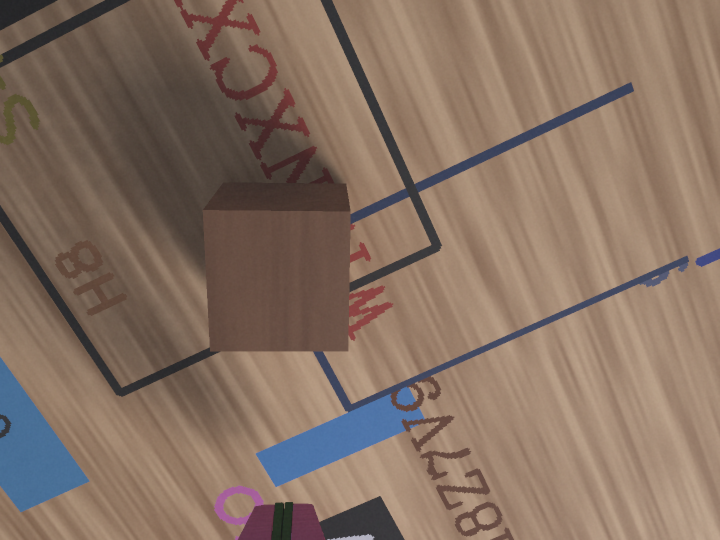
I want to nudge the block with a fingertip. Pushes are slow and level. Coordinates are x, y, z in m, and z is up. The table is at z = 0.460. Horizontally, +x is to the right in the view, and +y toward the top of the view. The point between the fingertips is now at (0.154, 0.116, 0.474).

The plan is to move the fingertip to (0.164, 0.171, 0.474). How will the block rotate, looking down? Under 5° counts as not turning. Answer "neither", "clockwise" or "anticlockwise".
anticlockwise

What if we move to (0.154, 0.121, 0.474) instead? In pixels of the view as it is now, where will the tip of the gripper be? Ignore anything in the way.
(284, 493)
